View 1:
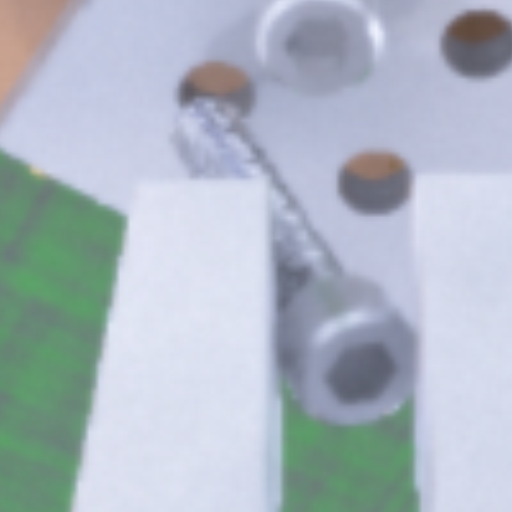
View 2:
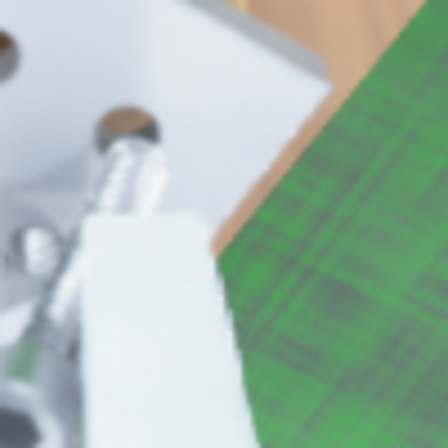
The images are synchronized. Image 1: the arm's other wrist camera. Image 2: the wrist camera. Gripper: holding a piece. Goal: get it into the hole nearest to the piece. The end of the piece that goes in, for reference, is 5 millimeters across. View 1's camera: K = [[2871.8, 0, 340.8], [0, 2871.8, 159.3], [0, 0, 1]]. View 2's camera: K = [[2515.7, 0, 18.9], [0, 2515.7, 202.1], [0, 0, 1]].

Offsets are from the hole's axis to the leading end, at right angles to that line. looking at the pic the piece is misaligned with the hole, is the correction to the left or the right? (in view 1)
to the right

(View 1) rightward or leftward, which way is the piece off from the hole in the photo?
leftward

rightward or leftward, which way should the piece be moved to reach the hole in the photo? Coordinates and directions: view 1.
rightward

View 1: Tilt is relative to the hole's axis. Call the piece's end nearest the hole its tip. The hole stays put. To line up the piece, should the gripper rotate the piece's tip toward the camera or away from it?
Rotate the tip 4.3° toward the camera.

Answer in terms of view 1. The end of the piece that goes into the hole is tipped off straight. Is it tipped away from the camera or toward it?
away

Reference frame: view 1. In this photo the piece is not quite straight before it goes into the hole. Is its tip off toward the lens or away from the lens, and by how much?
Away from the lens, 4.3°

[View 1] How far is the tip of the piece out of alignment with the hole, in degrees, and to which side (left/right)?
17.4 degrees, left

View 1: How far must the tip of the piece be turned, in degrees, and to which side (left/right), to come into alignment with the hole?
17.4 degrees, right

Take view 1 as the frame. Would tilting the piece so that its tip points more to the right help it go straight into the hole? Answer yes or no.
yes
